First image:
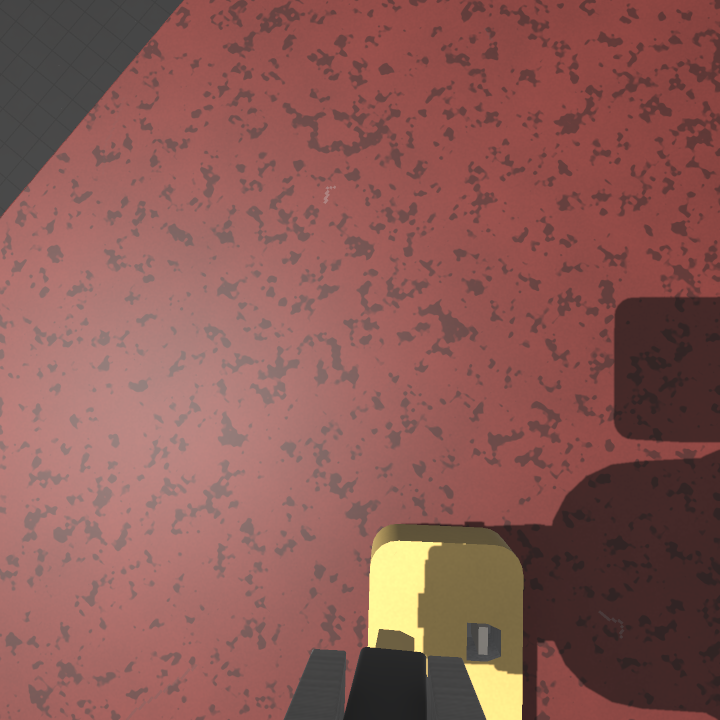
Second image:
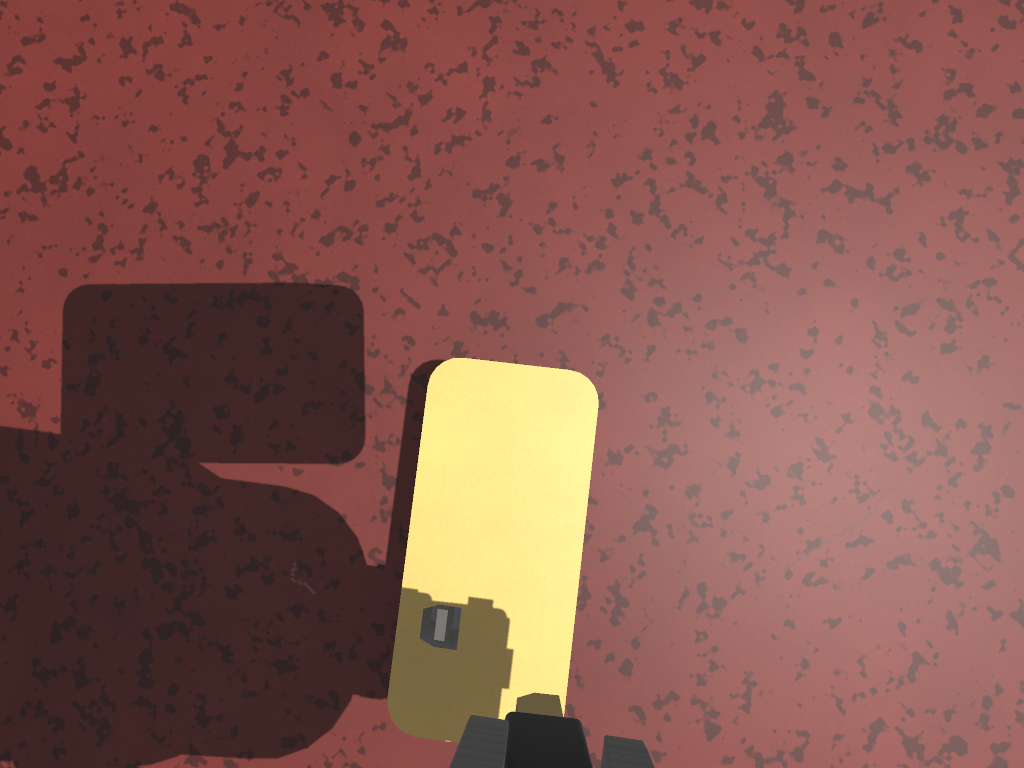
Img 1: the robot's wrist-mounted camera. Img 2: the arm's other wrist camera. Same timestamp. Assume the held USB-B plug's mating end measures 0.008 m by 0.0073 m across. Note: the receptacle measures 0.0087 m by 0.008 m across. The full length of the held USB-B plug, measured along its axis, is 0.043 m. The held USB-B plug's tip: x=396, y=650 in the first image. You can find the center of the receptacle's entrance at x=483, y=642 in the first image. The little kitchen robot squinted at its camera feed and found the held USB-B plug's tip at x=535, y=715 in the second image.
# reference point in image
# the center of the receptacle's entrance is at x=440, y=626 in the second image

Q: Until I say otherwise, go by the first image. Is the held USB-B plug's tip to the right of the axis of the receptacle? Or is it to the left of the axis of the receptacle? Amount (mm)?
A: left, 19.2 mm
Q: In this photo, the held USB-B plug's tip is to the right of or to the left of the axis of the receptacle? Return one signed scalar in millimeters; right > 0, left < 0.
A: -19.2
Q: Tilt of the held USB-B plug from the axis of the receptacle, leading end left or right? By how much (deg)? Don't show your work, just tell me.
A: right, 4°
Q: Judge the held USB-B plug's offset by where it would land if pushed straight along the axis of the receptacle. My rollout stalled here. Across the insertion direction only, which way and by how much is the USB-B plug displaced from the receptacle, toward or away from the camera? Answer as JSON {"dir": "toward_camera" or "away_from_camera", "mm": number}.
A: {"dir": "toward_camera", "mm": 11.2}
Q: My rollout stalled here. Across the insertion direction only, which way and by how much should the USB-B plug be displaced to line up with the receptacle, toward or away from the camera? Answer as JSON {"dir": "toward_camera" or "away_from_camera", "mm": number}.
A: {"dir": "away_from_camera", "mm": 11.2}
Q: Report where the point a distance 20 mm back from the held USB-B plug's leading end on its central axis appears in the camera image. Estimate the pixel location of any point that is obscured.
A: x=389, y=710
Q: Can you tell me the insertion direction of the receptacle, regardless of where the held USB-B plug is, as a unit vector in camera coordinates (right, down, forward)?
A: [0.05, 0.07, 1.00]
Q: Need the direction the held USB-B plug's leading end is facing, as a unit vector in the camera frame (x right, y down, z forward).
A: [0.13, 0.06, 0.99]
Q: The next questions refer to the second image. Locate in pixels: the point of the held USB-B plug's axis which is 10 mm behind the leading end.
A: x=538, y=747
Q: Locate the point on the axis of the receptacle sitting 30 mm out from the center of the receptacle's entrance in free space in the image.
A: x=405, y=690
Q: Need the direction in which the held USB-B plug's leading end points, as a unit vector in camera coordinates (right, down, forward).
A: [-0.02, 0.06, 1.00]
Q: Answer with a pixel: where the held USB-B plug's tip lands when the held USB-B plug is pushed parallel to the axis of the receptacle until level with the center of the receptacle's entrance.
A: x=537, y=671
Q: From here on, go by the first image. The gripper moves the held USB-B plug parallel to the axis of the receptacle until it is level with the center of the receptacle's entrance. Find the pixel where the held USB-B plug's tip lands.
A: x=394, y=610
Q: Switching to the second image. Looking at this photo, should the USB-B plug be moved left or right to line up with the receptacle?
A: It should be moved left.
